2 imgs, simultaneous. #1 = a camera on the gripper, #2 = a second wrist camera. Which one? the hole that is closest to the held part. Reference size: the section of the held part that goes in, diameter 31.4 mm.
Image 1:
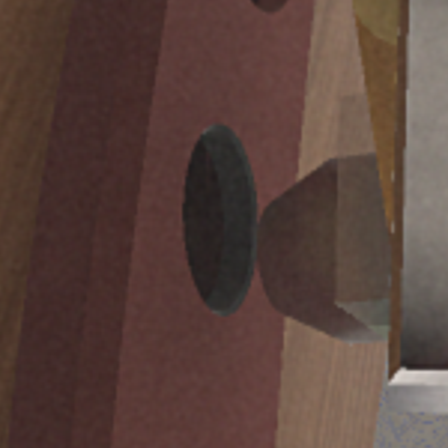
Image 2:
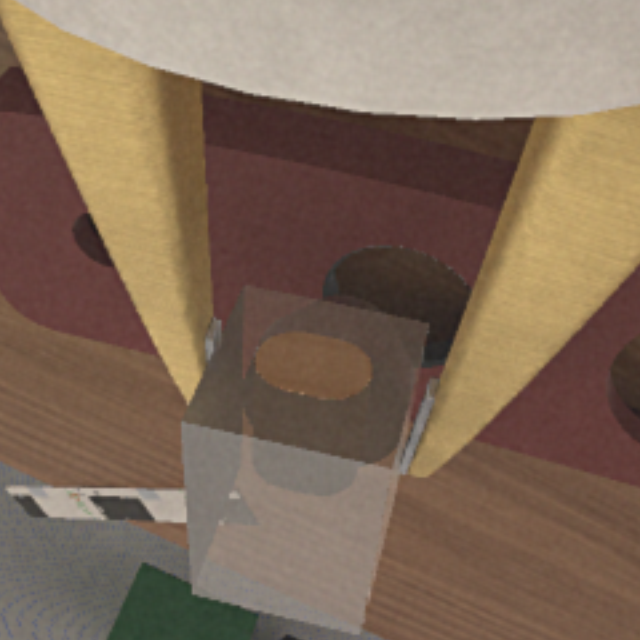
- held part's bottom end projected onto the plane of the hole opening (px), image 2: [364, 292]
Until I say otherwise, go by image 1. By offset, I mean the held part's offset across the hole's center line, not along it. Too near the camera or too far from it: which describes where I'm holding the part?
Too near the camera.
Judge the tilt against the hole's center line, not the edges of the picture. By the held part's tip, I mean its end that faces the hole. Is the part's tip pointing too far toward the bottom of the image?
Yes
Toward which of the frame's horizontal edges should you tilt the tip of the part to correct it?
Toward the top edge
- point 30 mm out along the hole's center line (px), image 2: [362, 414]
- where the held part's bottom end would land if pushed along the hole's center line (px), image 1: [214, 259]
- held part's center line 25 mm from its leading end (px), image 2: [319, 420]
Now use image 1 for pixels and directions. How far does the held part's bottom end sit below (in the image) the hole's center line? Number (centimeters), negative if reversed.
0.70
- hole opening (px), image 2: [401, 309]
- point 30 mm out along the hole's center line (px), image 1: [386, 213]
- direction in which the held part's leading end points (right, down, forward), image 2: [0.24, -0.77, 0.60]
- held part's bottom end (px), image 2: [348, 333]
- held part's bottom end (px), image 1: [281, 257]
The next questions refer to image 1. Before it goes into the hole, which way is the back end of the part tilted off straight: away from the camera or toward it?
The back end is tilted 3° toward the camera.
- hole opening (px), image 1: [223, 219]
